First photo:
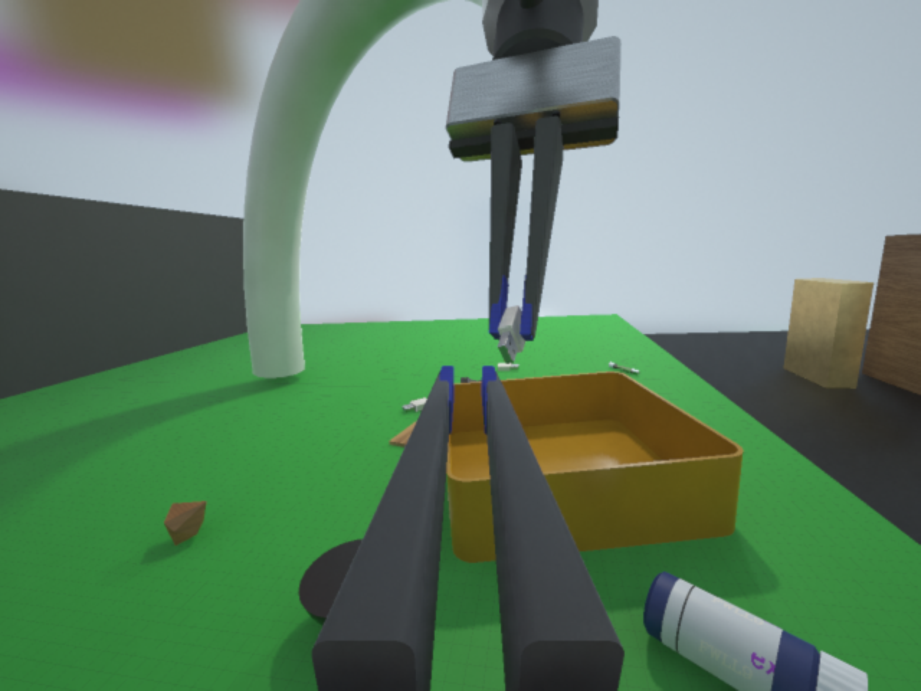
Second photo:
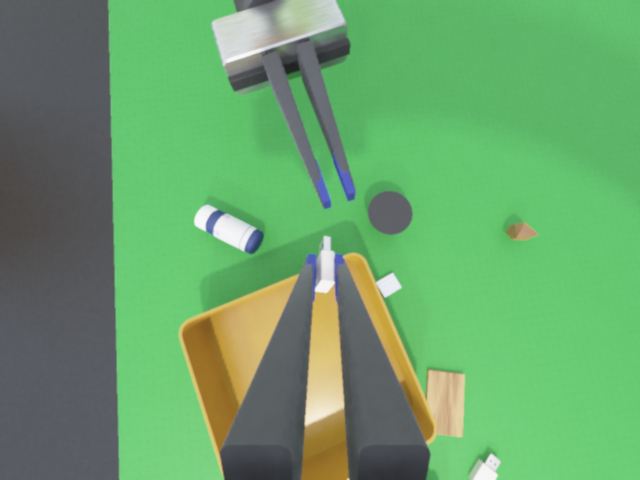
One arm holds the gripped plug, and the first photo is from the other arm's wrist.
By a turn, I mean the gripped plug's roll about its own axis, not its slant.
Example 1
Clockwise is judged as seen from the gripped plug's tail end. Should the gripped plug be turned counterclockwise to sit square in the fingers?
yes
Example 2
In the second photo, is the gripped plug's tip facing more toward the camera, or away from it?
away
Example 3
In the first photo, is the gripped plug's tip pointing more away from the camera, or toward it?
toward
